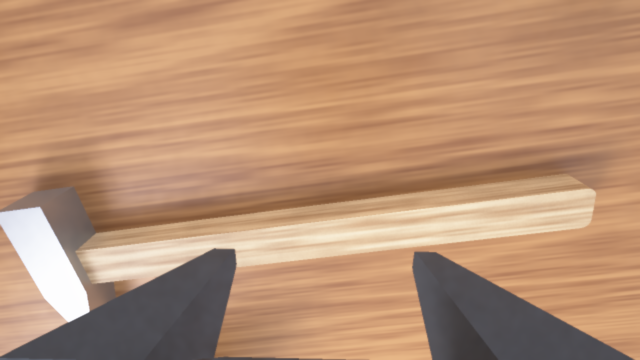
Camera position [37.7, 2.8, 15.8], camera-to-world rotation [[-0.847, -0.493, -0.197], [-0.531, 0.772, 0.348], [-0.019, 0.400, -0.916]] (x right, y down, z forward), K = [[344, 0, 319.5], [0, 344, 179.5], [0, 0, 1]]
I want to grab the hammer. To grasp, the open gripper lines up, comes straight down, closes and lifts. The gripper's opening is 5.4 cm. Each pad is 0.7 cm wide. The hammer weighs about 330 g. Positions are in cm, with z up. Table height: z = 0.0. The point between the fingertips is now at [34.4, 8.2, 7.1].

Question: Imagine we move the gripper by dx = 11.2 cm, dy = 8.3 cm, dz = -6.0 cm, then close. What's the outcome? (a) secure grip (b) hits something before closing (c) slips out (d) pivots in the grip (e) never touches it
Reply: a

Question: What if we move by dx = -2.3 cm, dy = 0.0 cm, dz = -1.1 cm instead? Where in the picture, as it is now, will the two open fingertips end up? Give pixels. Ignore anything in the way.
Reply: [301, 266] and [457, 269]
